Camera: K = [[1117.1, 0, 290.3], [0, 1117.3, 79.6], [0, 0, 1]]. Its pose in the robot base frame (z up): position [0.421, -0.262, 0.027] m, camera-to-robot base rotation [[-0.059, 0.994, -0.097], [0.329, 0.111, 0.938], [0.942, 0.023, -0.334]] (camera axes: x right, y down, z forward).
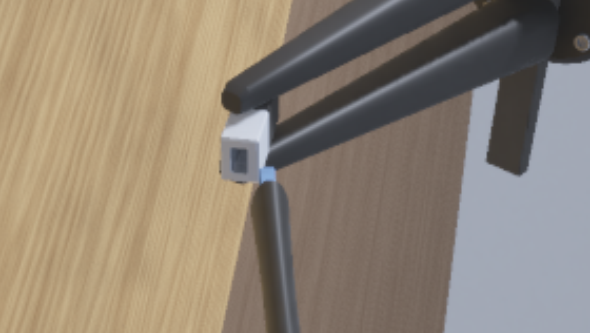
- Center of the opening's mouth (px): [239, 161]
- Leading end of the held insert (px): [266, 178]
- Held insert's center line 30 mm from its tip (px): [278, 289]
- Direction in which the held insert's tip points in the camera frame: [-0.08, -0.52, 0.85]
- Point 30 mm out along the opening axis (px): [203, 265]
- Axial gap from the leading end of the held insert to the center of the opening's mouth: 2.9 mm
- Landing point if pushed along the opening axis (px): [269, 169]
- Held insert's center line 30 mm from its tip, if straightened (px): [234, 287]
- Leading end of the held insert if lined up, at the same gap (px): [236, 170]

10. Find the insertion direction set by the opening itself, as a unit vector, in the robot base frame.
[-0.60, 0.79, -0.14]

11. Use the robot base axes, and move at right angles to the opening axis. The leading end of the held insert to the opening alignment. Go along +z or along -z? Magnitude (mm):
-z, 5.4 mm

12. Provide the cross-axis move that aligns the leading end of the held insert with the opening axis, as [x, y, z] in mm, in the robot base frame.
[-1.2, -1.9, -5.4]

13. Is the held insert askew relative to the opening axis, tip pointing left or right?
Left
